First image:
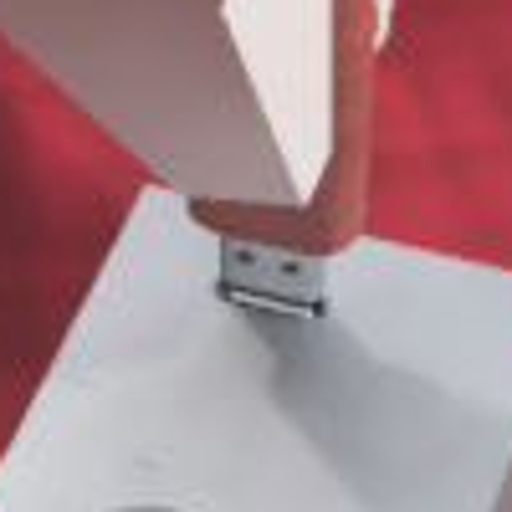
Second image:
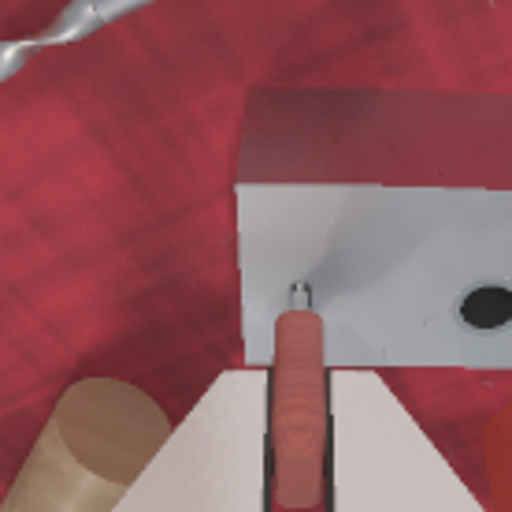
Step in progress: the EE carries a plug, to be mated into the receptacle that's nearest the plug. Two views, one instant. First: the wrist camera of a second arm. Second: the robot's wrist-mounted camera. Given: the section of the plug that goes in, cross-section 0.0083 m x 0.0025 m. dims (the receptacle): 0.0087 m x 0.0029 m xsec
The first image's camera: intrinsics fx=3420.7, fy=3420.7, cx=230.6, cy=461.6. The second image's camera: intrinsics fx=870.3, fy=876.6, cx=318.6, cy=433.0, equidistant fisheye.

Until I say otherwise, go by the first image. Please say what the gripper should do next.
It's lined up and straight, so slide it straight in.
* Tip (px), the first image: (271, 283)
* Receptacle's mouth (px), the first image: (271, 296)
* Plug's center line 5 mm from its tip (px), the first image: (274, 235)
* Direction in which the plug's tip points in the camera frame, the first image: [-0.02, 0.69, 0.73]
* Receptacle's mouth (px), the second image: (299, 304)
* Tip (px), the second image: (299, 310)
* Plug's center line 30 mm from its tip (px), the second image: (298, 464)
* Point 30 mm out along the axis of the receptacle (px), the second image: (298, 456)
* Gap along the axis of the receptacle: 1 mm
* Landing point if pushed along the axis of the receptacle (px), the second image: (299, 304)
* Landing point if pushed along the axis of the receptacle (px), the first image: (271, 296)
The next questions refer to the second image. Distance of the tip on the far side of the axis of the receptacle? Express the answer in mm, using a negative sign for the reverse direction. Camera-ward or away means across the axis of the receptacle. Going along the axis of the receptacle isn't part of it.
0
